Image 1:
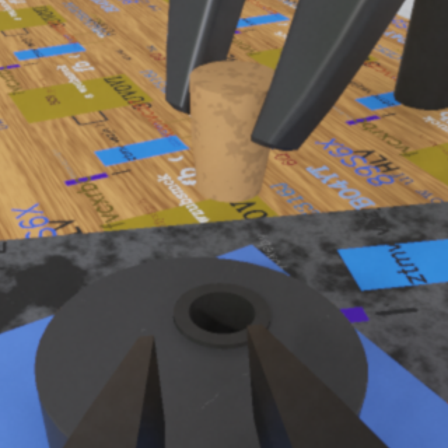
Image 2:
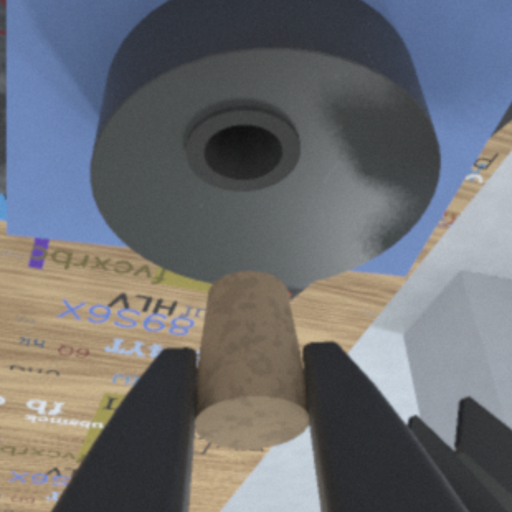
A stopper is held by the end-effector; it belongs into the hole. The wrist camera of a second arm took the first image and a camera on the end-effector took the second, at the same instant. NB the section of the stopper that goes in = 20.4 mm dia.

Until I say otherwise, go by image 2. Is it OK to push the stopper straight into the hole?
Yes. It's lined up and straight, so push it straight in.
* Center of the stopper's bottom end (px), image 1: (229, 185)
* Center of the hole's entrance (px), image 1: (221, 312)
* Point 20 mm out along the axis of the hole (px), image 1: (225, 258)
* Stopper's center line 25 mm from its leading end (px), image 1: (234, 90)
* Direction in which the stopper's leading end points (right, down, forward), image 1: [-0.01, 0.72, 0.69]
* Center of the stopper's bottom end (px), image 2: (247, 294)
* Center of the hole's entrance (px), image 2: (243, 153)
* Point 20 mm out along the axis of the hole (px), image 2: (245, 212)
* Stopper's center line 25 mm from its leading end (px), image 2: (251, 408)
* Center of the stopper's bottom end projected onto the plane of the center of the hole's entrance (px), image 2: (243, 153)
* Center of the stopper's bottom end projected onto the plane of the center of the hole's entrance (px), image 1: (221, 312)
